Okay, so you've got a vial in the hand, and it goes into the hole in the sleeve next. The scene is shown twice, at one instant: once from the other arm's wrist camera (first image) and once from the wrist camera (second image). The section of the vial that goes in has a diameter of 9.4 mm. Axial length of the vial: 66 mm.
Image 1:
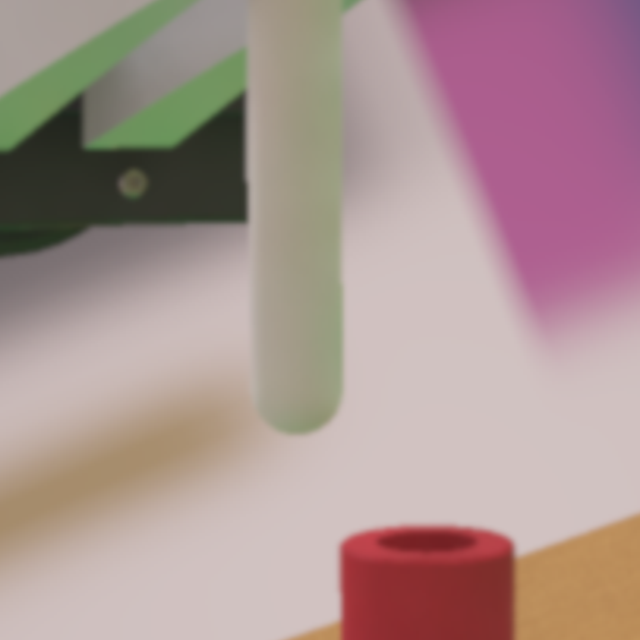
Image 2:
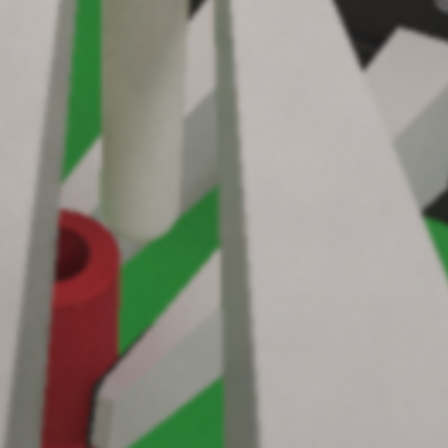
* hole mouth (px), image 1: (427, 541)
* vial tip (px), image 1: (298, 434)
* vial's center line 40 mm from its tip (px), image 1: (295, 41)
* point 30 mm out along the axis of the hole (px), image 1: (426, 248)
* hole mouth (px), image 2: (49, 253)
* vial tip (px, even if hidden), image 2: (139, 230)
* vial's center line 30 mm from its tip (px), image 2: (144, 36)
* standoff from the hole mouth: 11 mm
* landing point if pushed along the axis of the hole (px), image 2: (137, 292)
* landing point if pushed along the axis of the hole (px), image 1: (300, 541)
